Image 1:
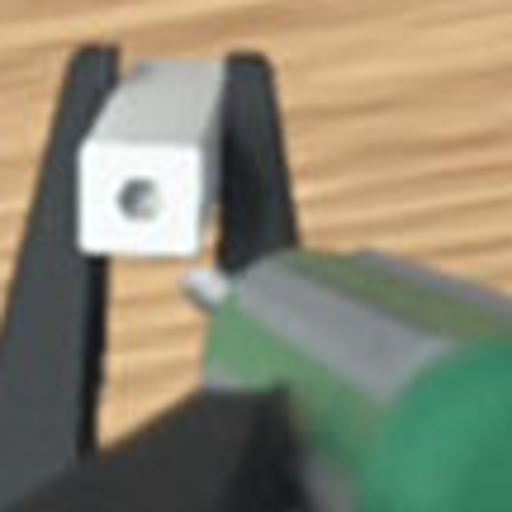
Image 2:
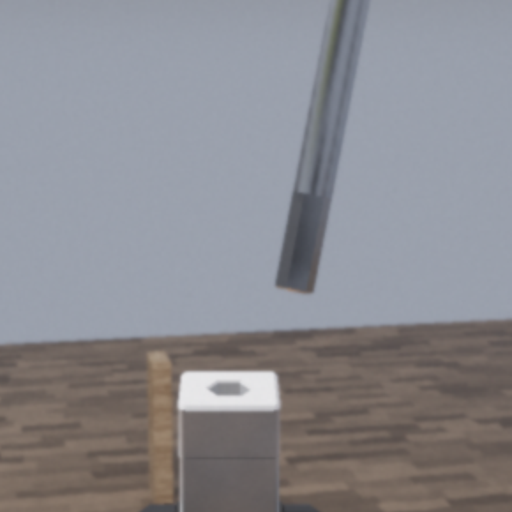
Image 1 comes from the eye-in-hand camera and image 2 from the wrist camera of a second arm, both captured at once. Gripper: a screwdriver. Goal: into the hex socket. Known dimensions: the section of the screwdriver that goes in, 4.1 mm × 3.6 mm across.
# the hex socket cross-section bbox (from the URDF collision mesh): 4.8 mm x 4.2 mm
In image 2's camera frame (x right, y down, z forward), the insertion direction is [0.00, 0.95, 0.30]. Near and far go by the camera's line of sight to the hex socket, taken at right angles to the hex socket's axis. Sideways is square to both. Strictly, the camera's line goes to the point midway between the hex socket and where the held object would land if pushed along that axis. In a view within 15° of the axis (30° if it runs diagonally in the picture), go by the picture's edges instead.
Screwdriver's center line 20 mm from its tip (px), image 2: [330, 98]
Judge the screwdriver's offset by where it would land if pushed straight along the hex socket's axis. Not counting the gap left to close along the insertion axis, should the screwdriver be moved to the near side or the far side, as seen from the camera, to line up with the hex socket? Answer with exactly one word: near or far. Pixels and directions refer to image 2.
far
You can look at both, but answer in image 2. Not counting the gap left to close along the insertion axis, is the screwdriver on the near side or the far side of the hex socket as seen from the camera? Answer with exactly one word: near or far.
near
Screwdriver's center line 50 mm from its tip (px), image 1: [266, 331]
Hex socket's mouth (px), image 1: [141, 201]
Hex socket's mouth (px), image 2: [229, 387]
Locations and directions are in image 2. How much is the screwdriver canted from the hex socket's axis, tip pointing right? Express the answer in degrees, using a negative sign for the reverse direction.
-10
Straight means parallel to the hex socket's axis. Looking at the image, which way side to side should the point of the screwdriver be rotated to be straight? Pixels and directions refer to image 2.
Right
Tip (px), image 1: [198, 285]
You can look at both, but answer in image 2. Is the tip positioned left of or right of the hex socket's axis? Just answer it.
Right
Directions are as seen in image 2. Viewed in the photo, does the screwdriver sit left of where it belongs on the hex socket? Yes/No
No
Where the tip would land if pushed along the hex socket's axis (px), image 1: [212, 244]
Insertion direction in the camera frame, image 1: [0.02, -0.16, 0.99]
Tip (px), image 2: [293, 291]
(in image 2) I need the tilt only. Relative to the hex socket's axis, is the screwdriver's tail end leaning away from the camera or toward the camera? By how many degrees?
Away, 15°
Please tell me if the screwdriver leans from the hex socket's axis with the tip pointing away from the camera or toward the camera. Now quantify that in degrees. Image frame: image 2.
Toward, 15°
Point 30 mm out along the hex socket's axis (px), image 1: [96, 303]
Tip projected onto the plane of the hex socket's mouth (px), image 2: [291, 401]
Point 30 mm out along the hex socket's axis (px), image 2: [229, 113]
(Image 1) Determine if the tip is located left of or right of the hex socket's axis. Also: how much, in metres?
Right, 0.0075 m
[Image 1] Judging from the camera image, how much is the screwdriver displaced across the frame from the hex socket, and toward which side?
7.5 mm toward the right
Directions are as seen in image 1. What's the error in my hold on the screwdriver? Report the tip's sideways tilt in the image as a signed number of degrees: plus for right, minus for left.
-6°
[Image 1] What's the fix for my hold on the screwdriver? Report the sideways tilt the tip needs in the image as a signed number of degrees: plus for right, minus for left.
6°
